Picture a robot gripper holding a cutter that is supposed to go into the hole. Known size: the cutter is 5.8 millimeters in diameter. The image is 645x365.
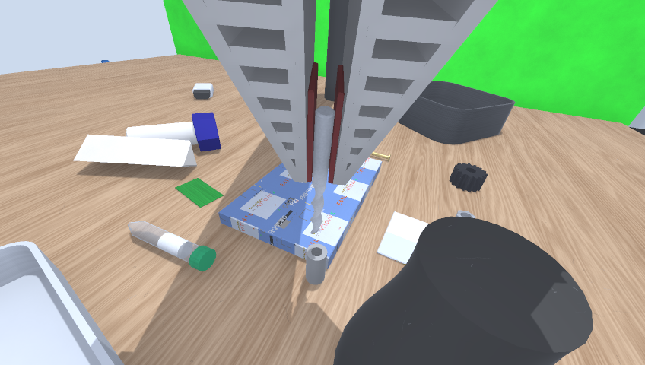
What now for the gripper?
Swing the cutter's rear end 16° further from the camera, pivoting on its lower end. Move the cutter 2 mm to the right and 3 mm nearer to the camera. Then slide it straight in.
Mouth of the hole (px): (316, 251)
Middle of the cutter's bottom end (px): (315, 230)
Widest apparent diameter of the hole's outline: 11 px
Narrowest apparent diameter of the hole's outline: 9 px
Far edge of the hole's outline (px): (317, 247)
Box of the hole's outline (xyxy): [311, 247, 322, 256]
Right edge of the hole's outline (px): (322, 252)
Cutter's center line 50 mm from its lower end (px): (320, 165)
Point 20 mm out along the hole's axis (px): (318, 225)
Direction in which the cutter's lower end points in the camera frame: [-0.08, 0.62, 0.78]
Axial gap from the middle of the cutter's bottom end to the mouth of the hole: 13 mm
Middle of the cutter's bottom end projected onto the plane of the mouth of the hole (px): (314, 246)
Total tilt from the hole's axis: 16°
